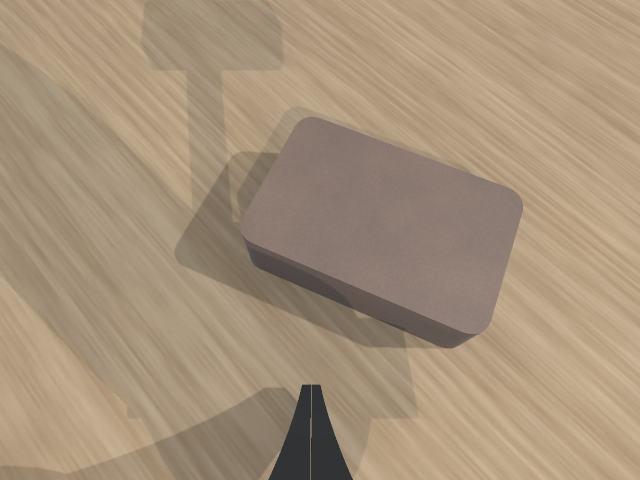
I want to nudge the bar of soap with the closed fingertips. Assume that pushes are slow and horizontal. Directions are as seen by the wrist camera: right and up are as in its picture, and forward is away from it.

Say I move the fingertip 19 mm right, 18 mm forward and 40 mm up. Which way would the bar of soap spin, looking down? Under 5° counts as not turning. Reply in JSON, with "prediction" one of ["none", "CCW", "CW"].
{"prediction": "none"}

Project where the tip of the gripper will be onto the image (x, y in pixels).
[364, 273]
